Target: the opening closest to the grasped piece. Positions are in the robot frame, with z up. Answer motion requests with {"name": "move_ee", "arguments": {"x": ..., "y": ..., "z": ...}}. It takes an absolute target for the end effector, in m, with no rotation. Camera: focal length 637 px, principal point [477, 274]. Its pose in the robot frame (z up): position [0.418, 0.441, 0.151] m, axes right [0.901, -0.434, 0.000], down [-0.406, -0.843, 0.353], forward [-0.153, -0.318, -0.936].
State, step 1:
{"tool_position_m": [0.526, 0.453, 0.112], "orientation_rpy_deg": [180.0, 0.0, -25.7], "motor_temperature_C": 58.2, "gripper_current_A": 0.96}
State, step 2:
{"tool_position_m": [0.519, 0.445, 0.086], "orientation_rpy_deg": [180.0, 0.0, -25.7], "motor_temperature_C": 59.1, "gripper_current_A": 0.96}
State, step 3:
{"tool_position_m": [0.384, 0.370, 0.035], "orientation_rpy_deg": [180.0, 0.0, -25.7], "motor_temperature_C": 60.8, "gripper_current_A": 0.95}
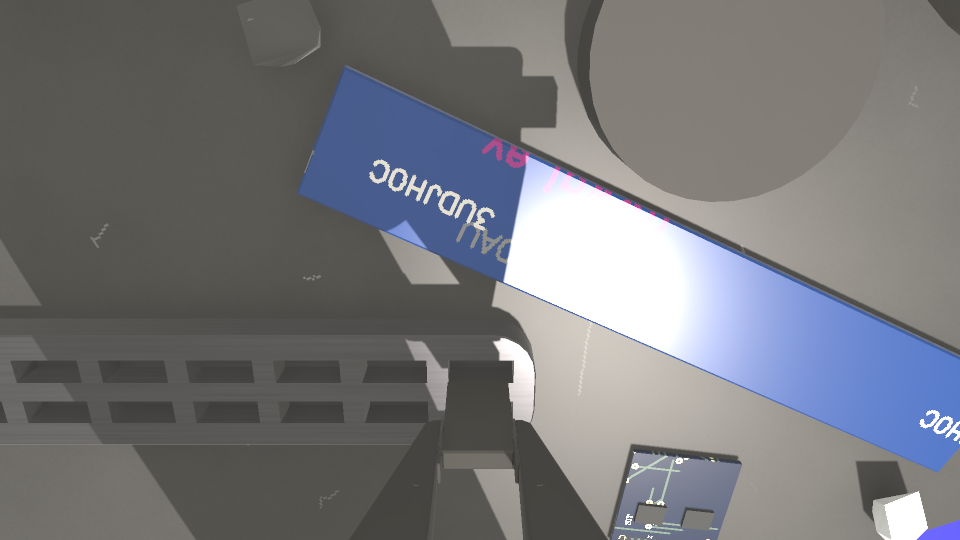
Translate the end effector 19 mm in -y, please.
{"name": "move_ee", "arguments": {"x": 0.384, "y": 0.351, "z": 0.035}}

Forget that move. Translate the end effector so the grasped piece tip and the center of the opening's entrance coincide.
{"name": "move_ee", "arguments": {"x": 0.385, "y": 0.370, "z": 0.027}}

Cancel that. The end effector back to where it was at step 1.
{"name": "move_ee", "arguments": {"x": 0.526, "y": 0.453, "z": 0.112}}

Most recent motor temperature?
60.8 C
